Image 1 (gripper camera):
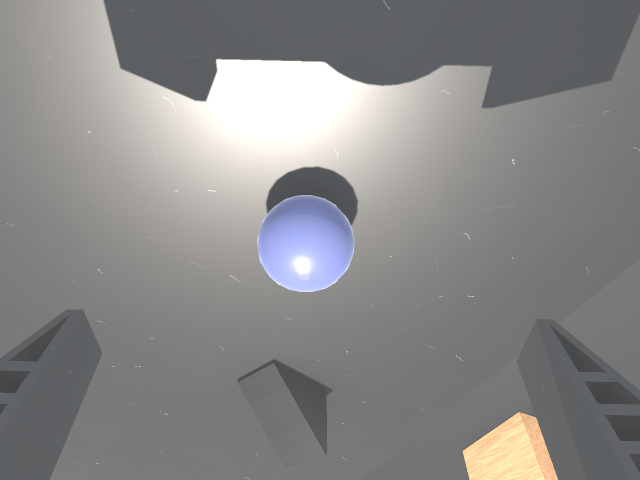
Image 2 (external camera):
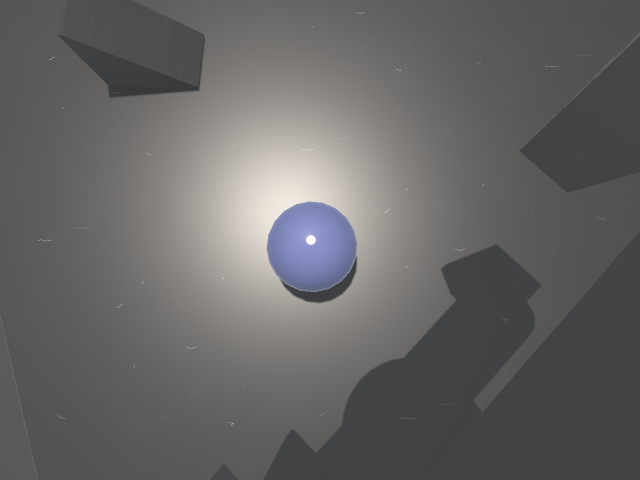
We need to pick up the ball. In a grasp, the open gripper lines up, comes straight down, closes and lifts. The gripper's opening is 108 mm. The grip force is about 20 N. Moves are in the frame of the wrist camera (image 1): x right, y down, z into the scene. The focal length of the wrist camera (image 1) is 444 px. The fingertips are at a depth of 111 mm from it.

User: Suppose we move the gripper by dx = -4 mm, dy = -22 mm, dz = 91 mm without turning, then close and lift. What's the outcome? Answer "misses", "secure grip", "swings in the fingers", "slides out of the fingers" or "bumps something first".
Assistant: secure grip
